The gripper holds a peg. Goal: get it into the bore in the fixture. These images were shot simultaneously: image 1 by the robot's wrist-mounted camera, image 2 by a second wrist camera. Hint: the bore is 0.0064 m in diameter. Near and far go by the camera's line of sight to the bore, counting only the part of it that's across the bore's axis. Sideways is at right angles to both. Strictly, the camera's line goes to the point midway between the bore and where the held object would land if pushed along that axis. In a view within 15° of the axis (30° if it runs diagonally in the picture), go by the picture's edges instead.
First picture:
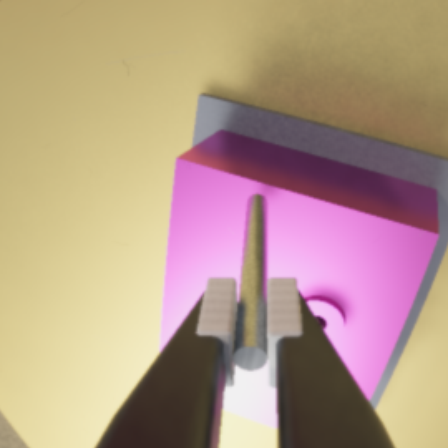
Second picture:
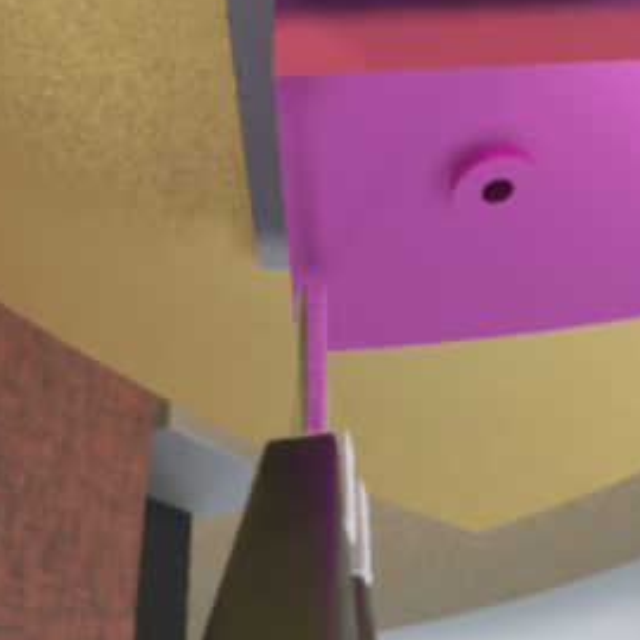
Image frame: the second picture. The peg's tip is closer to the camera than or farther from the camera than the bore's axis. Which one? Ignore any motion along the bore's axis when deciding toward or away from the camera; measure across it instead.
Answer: farther
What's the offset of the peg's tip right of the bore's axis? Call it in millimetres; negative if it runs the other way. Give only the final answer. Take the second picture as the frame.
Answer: -39.0
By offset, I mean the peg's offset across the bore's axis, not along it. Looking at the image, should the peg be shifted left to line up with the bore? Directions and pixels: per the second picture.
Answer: No
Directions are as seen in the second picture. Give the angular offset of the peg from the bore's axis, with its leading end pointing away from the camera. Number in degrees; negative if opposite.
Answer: +18
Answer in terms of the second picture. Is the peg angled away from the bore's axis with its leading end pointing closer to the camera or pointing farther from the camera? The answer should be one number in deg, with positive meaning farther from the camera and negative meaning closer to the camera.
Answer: +18
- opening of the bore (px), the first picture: x=317, y=323
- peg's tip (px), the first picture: x=257, y=203
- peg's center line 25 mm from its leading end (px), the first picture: x=255, y=246
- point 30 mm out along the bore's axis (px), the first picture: x=292, y=387
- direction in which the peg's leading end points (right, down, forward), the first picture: [0.00, -0.34, 0.94]
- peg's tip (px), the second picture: x=312, y=294
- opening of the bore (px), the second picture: x=497, y=191
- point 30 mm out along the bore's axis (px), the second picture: x=539, y=323
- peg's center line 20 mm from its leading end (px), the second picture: x=311, y=357
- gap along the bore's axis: 1.0 mm
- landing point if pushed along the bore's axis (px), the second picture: x=312, y=290
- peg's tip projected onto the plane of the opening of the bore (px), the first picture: x=258, y=201
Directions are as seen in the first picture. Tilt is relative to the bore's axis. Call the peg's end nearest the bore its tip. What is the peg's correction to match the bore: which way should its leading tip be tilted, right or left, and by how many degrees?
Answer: Right, 16 degrees
